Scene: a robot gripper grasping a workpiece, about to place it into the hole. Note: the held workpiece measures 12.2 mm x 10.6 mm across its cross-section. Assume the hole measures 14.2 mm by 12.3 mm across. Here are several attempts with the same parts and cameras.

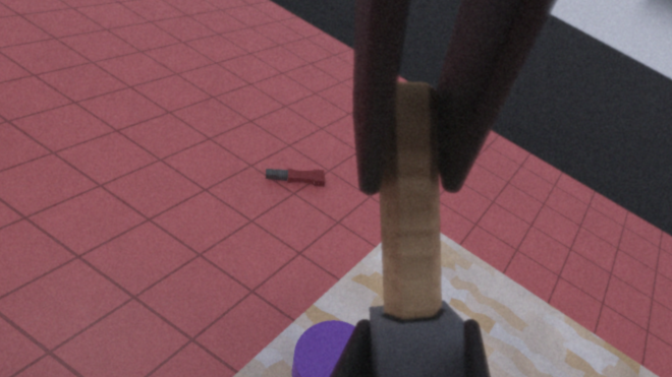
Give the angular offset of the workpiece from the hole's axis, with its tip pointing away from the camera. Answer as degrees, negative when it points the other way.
0
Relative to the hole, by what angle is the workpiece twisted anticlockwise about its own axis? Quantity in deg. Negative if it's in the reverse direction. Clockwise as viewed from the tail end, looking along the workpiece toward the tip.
0
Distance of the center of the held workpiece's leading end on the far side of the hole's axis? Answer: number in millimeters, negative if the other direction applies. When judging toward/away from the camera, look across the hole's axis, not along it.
0.0

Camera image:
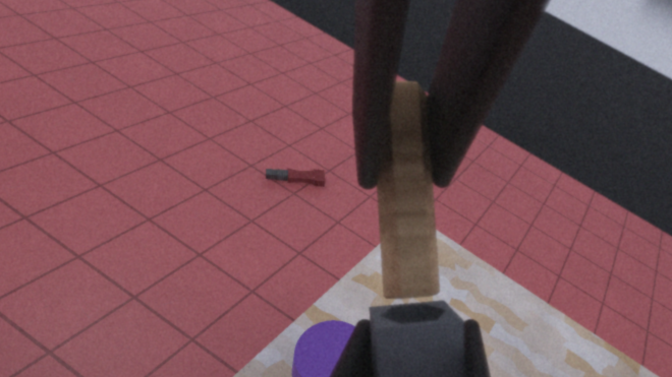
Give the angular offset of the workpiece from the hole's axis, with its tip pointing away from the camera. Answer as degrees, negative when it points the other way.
-11
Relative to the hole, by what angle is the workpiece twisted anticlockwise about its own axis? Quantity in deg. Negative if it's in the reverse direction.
0
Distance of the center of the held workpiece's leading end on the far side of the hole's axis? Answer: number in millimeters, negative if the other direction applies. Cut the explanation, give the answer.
1.9

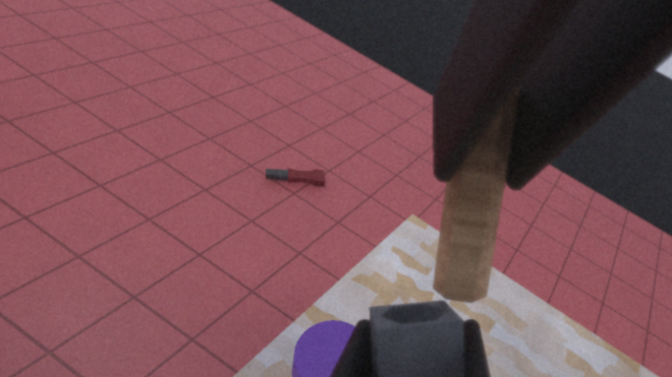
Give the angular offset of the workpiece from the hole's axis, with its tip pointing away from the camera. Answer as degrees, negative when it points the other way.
4
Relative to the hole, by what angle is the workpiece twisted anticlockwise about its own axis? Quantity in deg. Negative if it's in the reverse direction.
-18
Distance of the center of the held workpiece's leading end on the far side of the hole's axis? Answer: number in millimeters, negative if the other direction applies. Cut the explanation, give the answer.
6.0
